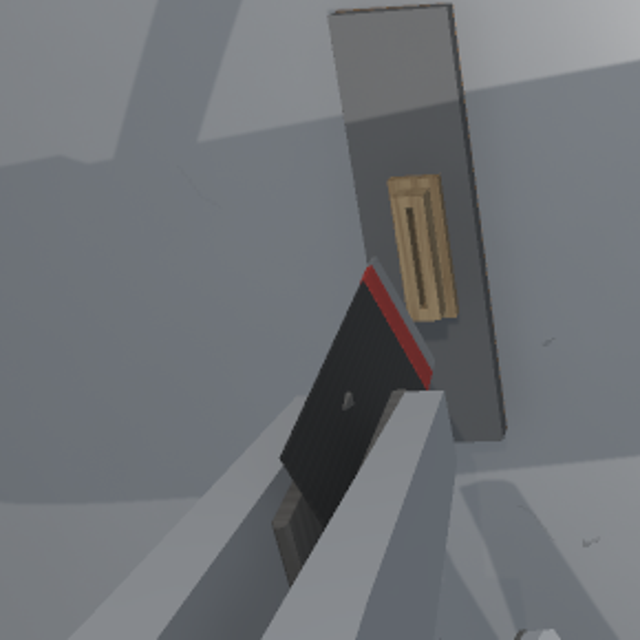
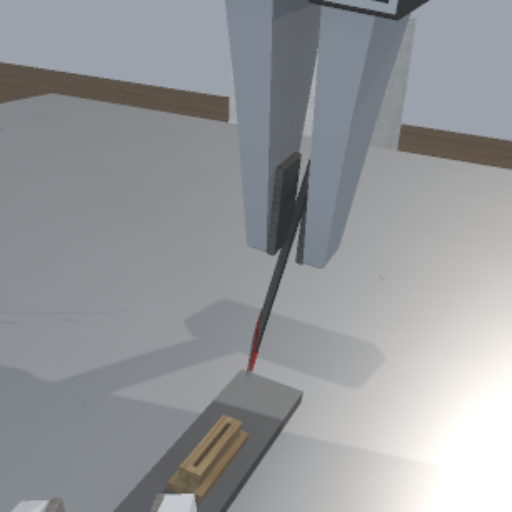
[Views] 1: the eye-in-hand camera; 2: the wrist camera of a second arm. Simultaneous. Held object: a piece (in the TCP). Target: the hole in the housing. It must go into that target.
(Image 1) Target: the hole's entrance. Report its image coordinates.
[416, 260]
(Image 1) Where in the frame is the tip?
[403, 309]
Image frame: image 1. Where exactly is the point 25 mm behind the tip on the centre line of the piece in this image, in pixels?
[378, 385]
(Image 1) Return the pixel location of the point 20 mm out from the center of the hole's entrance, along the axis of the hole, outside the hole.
[387, 304]
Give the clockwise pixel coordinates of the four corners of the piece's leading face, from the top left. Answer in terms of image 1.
[371, 257], [376, 255], [435, 360], [430, 362]
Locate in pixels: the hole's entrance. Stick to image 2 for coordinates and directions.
[212, 443]
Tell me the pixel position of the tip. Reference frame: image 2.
[250, 359]
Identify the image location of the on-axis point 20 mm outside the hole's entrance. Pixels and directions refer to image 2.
[220, 387]
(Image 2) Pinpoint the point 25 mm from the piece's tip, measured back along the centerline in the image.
[275, 282]
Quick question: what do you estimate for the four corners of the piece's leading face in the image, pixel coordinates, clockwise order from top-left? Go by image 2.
[252, 337], [255, 337], [248, 383], [244, 382]
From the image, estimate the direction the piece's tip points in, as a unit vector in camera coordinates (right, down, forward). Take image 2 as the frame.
[-0.28, 0.83, 0.48]
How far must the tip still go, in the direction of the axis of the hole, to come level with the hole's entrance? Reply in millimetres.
29.9 mm
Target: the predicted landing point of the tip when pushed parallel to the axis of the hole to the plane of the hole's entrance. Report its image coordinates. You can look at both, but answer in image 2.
[237, 444]
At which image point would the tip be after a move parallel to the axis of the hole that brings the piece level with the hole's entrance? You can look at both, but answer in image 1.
[444, 242]
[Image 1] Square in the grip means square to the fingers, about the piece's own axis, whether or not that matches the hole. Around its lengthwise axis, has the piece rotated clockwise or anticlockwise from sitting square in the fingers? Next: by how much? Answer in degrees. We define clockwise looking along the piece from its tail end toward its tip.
19.6 deg anticlockwise
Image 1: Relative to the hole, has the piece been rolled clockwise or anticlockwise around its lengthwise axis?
Anticlockwise
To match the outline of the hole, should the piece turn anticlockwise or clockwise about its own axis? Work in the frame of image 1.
Clockwise
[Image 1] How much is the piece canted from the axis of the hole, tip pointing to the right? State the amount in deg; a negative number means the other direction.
-7.4
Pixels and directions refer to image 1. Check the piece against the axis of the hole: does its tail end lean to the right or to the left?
Right
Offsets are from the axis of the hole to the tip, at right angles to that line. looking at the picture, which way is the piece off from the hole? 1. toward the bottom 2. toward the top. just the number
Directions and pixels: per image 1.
2
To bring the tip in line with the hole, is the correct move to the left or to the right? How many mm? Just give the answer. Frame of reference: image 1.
6.0 mm left
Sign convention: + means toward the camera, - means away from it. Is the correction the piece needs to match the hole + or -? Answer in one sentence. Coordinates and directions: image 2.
The correction is +.
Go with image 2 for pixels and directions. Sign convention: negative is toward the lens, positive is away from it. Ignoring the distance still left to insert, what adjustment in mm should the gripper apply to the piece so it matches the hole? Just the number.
-1.0
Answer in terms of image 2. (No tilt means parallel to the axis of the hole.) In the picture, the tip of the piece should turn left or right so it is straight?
right
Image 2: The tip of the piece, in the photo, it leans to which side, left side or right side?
left
